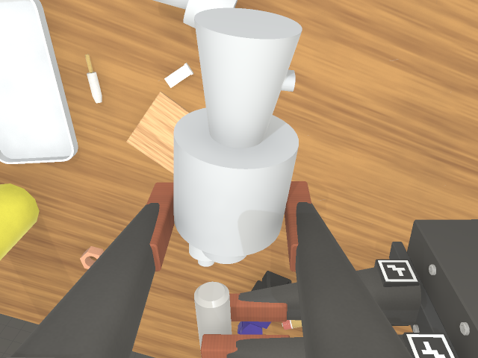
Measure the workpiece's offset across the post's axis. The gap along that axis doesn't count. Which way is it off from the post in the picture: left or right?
Right

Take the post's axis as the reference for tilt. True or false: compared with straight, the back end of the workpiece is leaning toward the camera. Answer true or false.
true

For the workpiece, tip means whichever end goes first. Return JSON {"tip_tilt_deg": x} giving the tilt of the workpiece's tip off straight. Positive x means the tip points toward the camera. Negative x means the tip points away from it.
{"tip_tilt_deg": -6.8}

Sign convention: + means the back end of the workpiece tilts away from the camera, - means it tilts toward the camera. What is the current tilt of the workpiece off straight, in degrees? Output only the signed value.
-6.8

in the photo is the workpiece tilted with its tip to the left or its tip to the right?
left

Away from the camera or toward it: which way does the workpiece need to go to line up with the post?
away

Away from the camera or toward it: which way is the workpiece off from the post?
toward

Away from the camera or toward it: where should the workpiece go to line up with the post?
Away from it
